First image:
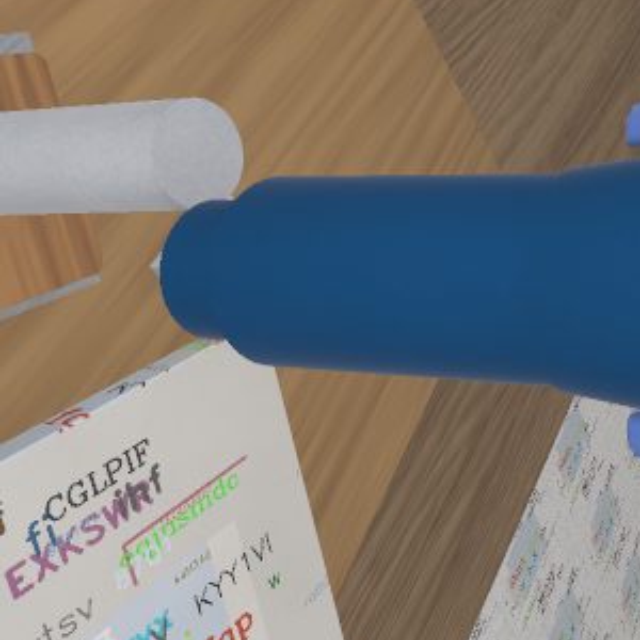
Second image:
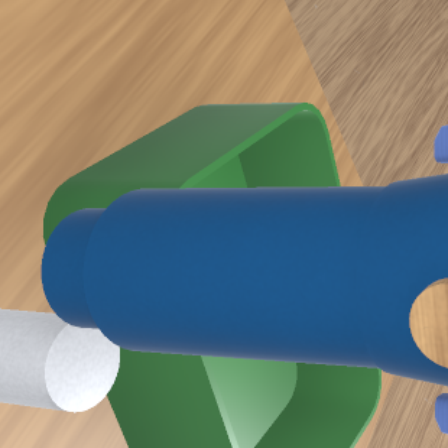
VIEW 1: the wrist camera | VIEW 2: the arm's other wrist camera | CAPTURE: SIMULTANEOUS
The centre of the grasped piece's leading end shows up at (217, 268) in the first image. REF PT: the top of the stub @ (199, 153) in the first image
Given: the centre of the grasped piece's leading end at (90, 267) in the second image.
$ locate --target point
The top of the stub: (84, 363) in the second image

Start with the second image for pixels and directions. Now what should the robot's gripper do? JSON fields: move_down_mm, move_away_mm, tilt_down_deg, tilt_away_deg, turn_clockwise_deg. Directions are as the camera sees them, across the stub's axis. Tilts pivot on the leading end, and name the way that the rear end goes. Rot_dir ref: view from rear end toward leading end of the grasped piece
{"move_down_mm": 16.2, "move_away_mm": 4.0, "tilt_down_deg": 1, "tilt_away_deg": 0, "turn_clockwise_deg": 0}
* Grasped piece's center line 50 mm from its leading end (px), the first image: (524, 278)
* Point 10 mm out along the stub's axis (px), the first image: (255, 151)
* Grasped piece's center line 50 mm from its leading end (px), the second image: (353, 275)
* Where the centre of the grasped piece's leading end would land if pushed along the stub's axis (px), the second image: (81, 267)
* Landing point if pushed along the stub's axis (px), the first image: (207, 268)
